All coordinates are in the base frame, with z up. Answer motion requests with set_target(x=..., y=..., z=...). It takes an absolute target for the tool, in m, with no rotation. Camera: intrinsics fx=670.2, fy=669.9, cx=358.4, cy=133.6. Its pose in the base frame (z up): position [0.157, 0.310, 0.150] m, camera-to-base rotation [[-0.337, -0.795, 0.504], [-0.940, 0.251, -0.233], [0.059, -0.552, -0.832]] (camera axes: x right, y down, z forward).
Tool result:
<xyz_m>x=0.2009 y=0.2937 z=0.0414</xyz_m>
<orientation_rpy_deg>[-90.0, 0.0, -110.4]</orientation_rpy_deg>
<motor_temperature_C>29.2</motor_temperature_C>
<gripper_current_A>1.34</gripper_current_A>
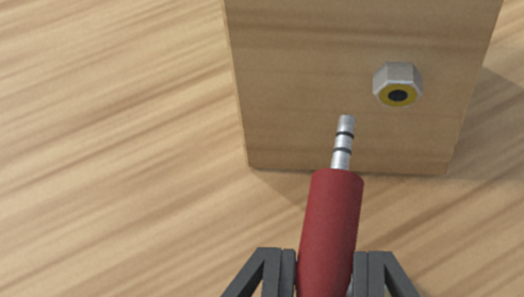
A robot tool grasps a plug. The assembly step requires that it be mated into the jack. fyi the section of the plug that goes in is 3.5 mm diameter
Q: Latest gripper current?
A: 1.34 A
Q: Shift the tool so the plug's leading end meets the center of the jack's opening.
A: set_target(x=0.2034, y=0.2820, z=0.0407)
